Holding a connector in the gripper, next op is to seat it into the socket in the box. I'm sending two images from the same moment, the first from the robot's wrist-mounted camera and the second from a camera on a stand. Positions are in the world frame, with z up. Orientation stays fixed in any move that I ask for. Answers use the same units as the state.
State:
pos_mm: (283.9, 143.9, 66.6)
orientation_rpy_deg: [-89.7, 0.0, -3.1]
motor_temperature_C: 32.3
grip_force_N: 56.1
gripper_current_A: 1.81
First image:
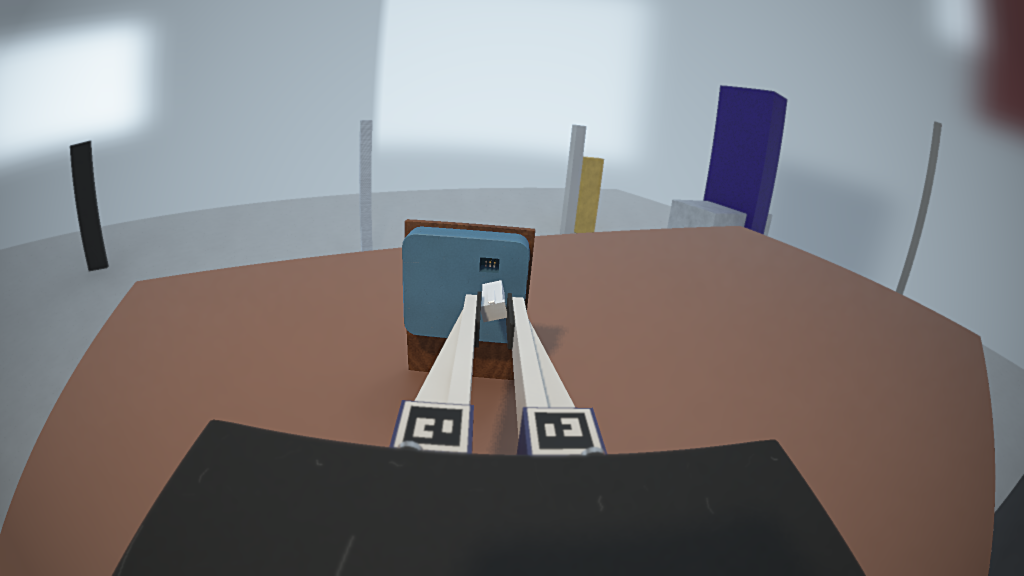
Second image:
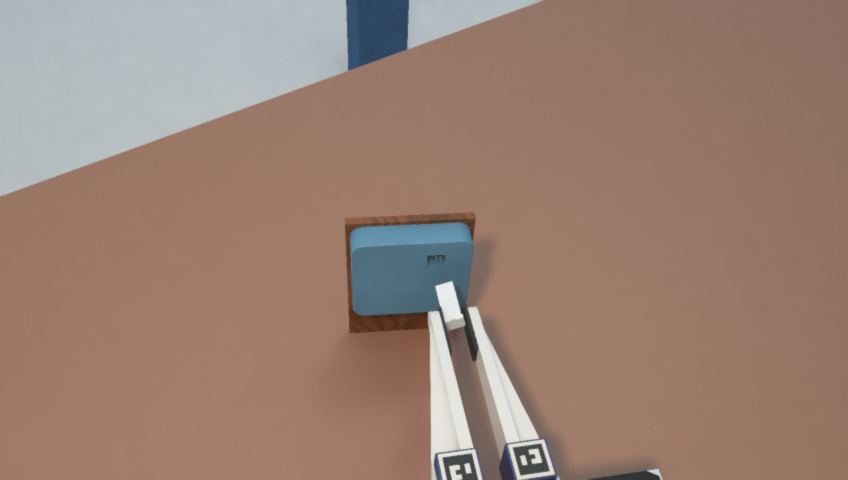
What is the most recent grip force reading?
56.1 N
